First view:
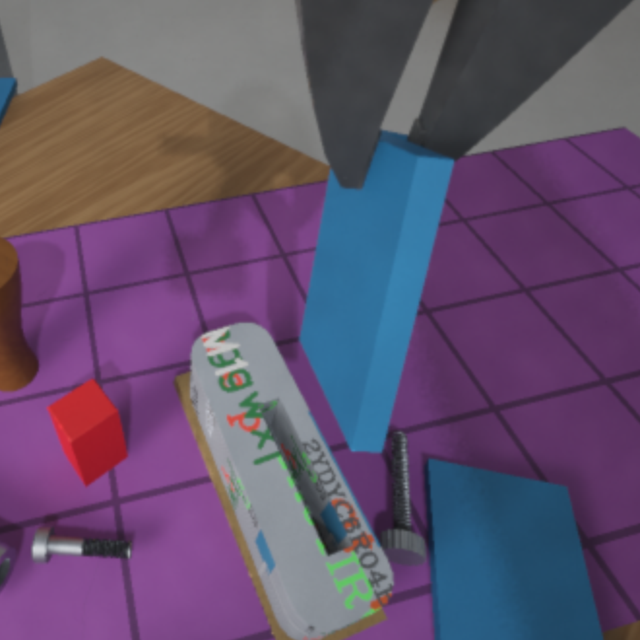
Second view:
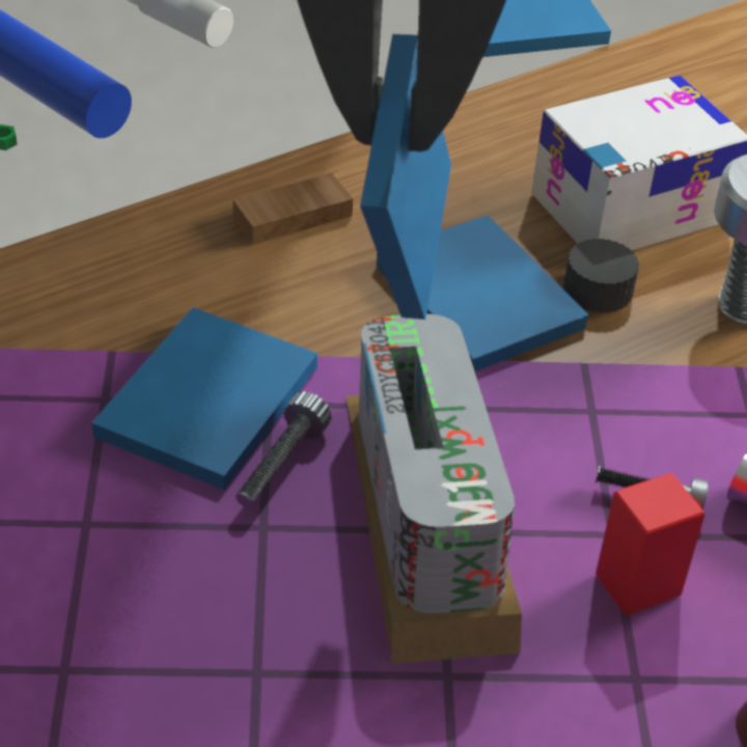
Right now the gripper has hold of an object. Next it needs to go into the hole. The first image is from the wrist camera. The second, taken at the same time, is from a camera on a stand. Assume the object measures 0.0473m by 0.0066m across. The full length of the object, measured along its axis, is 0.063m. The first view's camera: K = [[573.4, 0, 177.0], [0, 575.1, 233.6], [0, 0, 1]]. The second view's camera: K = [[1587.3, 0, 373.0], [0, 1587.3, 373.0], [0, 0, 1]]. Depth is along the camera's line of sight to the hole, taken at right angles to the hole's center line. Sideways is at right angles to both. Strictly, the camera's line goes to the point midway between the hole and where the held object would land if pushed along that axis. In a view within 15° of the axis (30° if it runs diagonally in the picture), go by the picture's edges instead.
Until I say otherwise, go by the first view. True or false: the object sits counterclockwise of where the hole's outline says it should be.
False.

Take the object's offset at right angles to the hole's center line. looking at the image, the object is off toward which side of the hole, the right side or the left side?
the left side

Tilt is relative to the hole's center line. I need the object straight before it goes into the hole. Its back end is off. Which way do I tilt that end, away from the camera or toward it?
Toward the camera.

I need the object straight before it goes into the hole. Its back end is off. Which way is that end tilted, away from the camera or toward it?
Away from the camera.

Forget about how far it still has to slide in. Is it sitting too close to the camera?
No

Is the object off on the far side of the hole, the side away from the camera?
Yes
